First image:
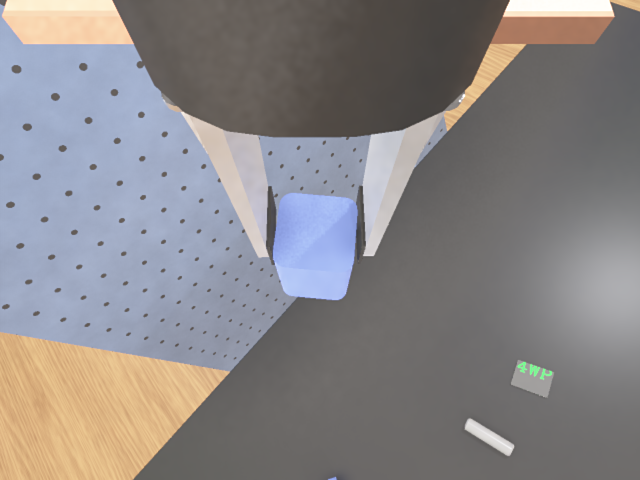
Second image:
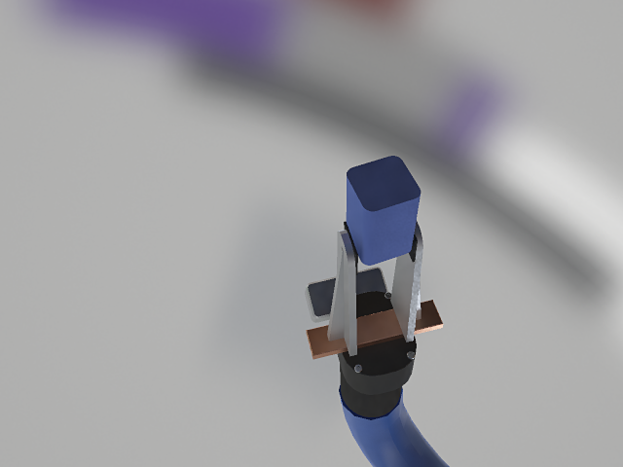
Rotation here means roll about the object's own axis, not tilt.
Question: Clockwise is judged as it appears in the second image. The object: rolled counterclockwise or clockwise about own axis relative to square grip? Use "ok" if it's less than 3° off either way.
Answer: Counterclockwise
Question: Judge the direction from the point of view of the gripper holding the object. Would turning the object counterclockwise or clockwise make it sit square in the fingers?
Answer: Counterclockwise
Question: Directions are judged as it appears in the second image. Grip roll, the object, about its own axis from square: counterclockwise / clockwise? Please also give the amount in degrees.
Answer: Counterclockwise, 6.3°
